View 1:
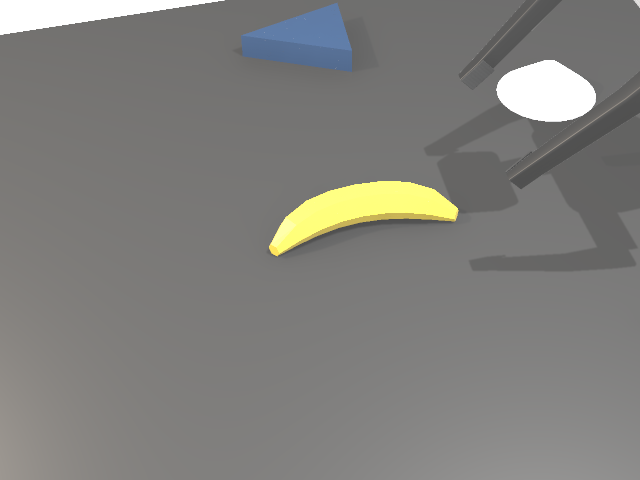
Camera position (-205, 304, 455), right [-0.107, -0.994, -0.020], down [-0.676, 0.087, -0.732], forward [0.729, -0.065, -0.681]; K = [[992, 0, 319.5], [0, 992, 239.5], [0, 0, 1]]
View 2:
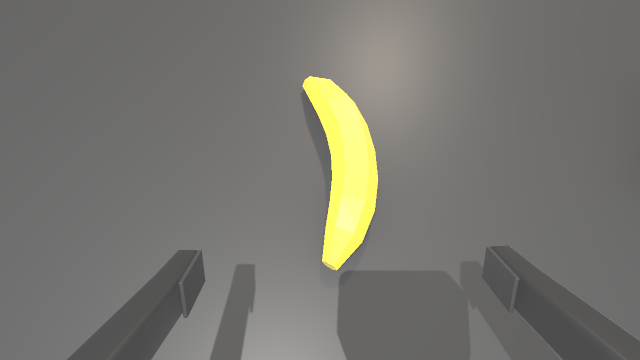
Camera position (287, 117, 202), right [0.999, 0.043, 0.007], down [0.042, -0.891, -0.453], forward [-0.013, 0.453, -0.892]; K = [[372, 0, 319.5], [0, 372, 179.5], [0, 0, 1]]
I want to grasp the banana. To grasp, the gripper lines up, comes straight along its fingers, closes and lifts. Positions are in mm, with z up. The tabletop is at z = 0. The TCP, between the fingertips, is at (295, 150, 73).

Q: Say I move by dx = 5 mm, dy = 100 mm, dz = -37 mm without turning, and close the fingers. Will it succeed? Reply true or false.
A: false

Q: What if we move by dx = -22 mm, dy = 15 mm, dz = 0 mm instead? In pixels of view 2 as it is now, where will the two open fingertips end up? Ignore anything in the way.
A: (151, 221) and (417, 218)

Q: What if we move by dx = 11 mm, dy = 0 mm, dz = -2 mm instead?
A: (235, 268) and (511, 264)

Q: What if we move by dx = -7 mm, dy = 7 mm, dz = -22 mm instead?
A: (205, 260) and (443, 256)

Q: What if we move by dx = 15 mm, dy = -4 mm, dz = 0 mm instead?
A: (244, 280) and (528, 276)
